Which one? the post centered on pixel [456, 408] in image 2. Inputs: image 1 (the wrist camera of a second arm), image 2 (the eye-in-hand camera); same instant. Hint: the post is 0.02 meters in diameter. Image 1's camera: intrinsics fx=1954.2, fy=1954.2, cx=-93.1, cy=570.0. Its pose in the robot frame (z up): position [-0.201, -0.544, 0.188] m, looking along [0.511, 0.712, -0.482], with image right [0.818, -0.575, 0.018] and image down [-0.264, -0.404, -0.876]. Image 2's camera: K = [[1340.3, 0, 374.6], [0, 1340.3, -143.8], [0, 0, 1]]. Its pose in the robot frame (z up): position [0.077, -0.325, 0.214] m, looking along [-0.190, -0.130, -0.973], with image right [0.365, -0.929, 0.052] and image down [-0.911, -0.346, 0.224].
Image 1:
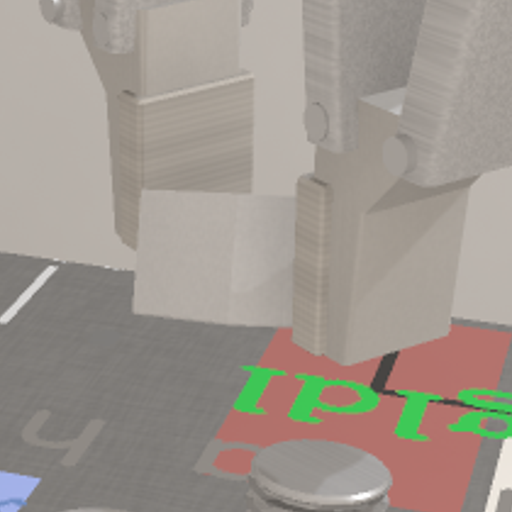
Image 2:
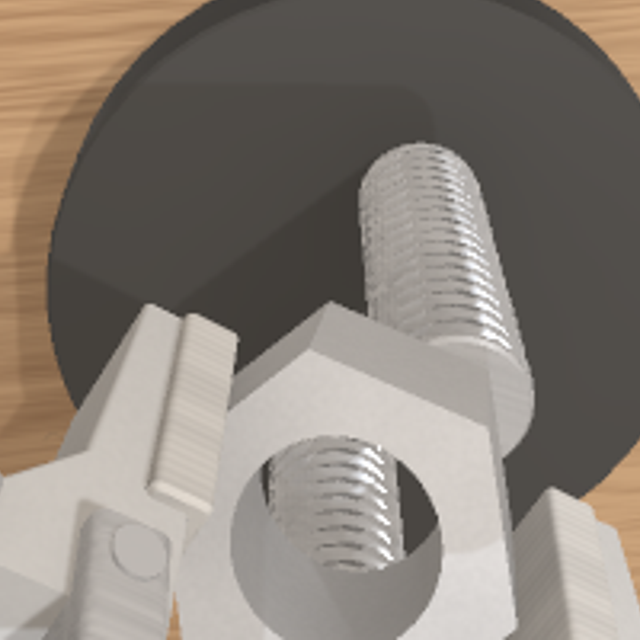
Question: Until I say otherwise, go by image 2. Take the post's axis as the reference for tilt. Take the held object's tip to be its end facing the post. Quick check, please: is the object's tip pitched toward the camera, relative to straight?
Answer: No

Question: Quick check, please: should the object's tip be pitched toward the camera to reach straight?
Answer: Yes

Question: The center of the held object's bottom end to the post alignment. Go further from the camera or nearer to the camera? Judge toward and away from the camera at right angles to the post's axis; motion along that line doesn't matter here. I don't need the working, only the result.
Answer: further

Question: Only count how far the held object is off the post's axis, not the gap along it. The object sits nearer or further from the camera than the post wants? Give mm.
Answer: Nearer, 6.1 mm.

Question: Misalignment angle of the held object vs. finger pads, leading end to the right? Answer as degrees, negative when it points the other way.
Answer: 15.1

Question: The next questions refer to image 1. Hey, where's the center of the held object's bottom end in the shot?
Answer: (262, 320)

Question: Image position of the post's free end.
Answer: (321, 467)

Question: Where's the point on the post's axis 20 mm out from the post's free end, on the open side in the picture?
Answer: (339, 332)

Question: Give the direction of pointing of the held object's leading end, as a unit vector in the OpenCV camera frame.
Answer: [-0.05, 0.98, 0.19]

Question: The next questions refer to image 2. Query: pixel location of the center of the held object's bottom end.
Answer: (354, 473)

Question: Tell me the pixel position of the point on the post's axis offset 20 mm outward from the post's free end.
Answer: (477, 525)

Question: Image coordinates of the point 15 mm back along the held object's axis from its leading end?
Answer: (338, 536)

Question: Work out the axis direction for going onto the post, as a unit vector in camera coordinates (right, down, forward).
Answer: [-0.05, -0.22, 0.97]

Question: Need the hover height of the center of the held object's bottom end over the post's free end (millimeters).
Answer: 17.2 mm

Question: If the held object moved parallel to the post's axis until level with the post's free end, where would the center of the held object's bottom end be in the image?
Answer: (349, 377)

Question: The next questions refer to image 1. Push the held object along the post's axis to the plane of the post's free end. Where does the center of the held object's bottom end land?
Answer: (249, 432)

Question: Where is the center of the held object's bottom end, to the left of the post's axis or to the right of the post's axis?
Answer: left

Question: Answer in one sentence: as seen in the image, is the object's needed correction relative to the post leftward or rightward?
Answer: Its needed correction is rightward.
